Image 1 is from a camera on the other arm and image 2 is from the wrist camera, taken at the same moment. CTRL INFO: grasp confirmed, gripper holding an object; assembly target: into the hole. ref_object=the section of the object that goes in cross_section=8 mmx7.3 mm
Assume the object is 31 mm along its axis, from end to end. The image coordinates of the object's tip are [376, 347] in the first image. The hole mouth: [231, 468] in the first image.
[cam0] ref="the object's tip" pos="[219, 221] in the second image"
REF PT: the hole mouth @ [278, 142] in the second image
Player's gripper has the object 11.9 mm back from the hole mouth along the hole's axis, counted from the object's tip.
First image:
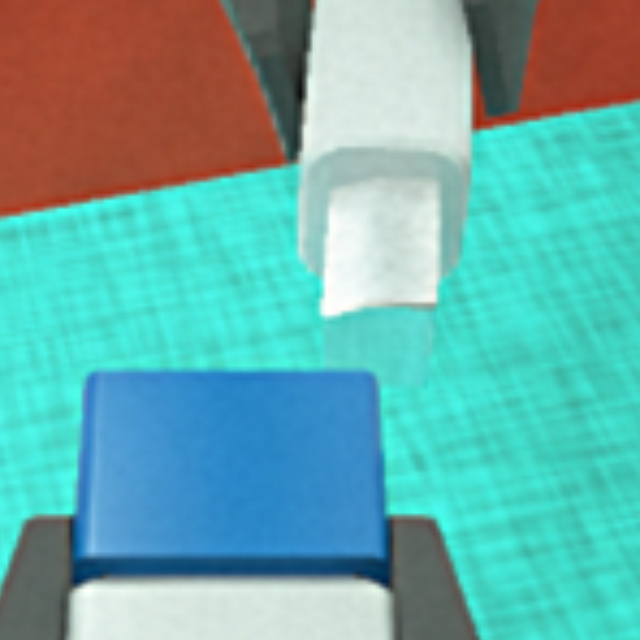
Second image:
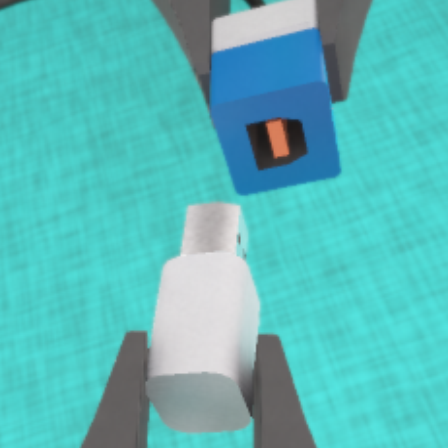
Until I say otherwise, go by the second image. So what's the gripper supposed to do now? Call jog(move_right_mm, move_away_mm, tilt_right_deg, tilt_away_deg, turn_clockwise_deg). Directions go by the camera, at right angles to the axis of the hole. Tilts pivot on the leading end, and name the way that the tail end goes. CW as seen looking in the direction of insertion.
jog(8.8, -4.0, 5, -1, -1)
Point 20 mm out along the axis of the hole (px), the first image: [232, 237]
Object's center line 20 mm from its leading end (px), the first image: [385, 143]
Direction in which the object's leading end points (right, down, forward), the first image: [-0.08, 0.82, -0.56]
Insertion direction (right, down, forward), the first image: [0.00, 0.82, -0.57]
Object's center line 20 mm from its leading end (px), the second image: [206, 333]
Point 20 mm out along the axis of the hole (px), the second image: [284, 240]
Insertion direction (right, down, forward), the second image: [0.02, -0.81, 0.58]
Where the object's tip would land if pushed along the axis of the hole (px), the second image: [220, 166]
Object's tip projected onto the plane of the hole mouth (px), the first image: [385, 489]
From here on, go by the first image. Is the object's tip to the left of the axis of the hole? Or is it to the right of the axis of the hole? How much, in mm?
9.3 mm right
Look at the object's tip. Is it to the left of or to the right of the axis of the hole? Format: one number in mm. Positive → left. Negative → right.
-9.3
